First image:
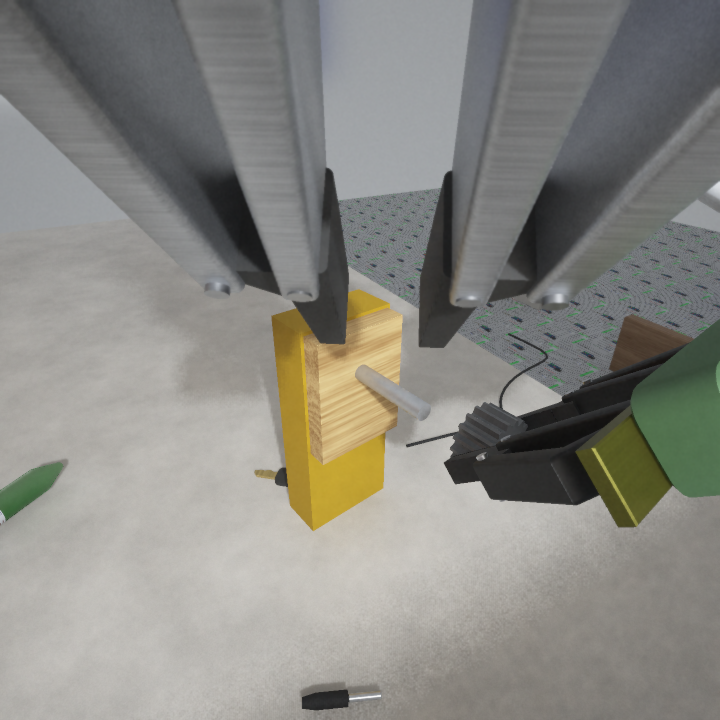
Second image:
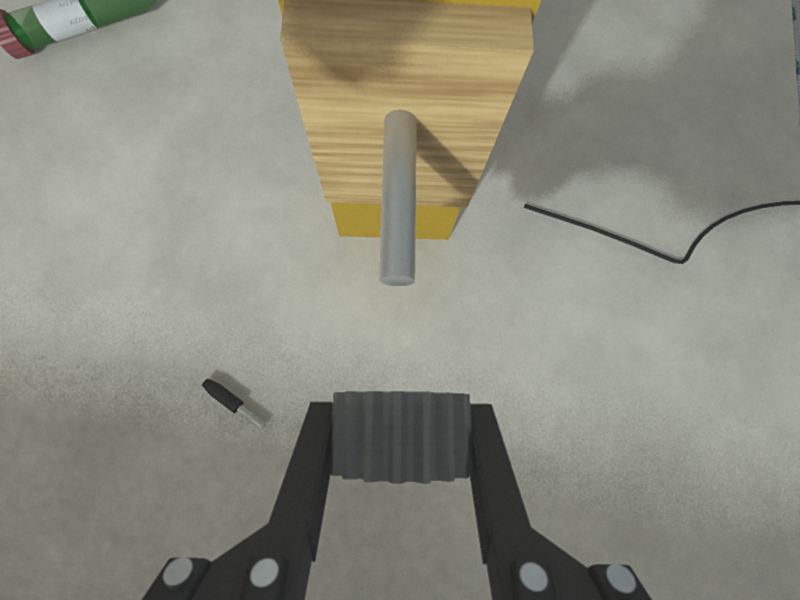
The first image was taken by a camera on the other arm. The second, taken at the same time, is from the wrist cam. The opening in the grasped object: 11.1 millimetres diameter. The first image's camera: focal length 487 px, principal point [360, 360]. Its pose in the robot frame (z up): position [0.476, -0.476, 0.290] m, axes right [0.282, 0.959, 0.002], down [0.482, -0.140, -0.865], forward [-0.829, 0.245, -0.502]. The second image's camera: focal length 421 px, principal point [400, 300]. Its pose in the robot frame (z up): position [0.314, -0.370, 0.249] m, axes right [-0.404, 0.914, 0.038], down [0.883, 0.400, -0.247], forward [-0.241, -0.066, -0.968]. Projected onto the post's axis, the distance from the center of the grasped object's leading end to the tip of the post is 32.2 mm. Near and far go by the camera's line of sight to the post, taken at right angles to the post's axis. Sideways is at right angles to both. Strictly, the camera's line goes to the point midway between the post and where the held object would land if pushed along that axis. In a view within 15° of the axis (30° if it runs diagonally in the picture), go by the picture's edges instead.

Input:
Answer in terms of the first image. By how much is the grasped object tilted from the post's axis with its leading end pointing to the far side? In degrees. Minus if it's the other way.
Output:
-0.1
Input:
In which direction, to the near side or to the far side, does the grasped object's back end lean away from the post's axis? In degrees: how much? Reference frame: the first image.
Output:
far side, 0.1°
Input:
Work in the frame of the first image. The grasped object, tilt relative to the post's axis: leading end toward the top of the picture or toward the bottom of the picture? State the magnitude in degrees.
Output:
down, 0.3°
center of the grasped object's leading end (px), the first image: [473, 433]
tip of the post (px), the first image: [424, 412]
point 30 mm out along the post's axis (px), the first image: [467, 439]
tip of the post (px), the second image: [397, 281]
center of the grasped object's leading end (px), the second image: [401, 393]
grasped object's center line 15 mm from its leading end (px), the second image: [400, 454]
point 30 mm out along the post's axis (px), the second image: [395, 386]
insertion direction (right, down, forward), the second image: [0.02, -0.97, 0.25]
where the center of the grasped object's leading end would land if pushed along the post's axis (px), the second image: [403, 276]
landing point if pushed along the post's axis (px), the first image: [427, 404]
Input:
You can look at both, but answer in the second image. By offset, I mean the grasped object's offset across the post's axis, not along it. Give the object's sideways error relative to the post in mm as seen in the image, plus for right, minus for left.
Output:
+2 mm
